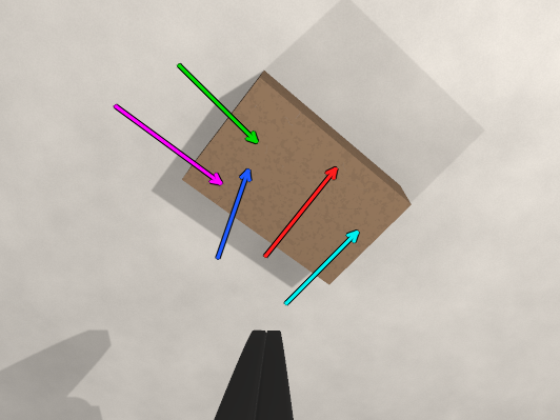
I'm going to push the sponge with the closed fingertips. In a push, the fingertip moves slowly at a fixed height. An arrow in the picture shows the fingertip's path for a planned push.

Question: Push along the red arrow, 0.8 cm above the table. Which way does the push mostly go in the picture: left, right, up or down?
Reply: up

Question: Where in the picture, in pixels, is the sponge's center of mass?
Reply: [298, 182]

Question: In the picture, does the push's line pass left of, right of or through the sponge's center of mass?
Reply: Right of it

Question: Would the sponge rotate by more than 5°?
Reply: Yes.
